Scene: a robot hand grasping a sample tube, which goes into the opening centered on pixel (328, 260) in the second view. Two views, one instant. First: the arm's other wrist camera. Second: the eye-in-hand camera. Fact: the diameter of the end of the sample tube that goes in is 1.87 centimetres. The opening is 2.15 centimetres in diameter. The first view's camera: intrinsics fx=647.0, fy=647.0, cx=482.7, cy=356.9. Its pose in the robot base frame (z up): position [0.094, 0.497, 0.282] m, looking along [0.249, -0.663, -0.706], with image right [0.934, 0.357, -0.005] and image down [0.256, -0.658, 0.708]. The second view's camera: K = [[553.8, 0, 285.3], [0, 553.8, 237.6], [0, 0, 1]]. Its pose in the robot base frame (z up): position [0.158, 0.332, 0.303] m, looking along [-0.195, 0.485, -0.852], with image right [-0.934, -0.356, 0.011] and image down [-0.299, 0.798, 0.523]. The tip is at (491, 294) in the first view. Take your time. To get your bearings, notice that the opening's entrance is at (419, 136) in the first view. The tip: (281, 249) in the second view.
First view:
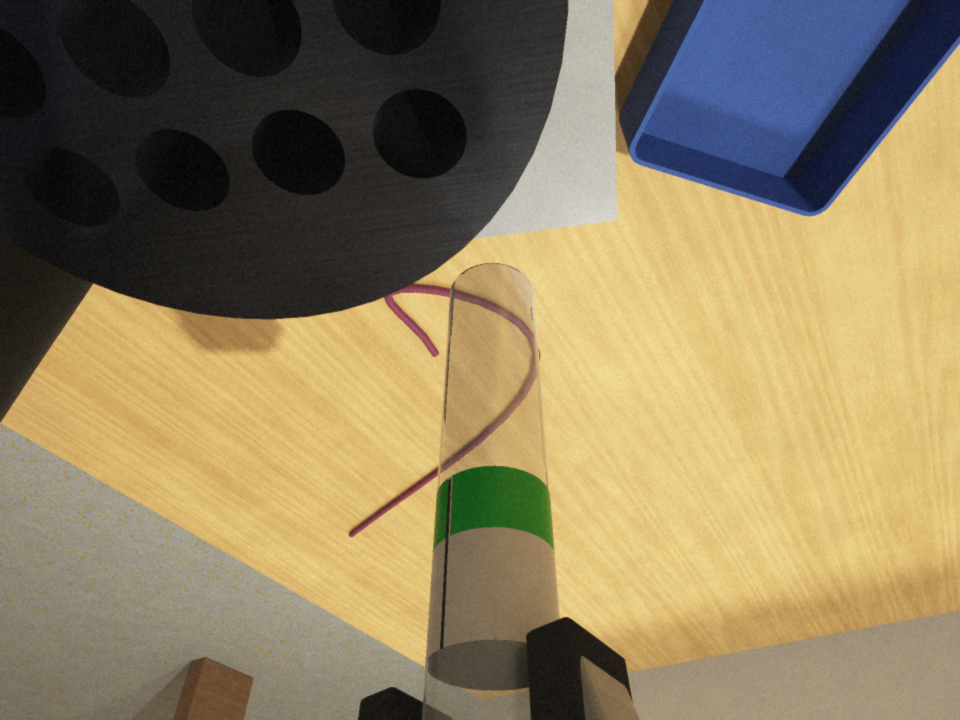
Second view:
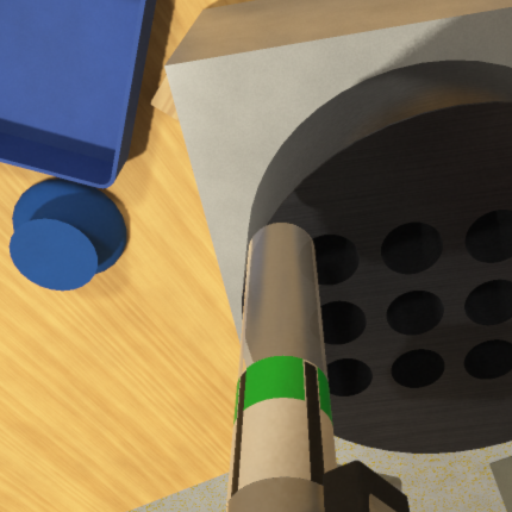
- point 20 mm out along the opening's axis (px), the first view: (412, 181)
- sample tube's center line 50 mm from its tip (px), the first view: (493, 484)
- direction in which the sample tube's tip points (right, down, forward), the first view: [0.01, -0.71, 0.71]
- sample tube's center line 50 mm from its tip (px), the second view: (282, 379)
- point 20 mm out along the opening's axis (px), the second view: (333, 295)
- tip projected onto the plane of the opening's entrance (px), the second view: (281, 202)
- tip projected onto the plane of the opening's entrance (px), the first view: (491, 222)

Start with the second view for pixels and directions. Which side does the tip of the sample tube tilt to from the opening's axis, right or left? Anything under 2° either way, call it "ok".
ok

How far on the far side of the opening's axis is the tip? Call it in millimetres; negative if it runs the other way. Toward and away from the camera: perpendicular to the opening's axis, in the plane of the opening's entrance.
-24.4

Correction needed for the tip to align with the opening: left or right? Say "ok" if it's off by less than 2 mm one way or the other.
right

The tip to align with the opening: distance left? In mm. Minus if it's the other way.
-14.5
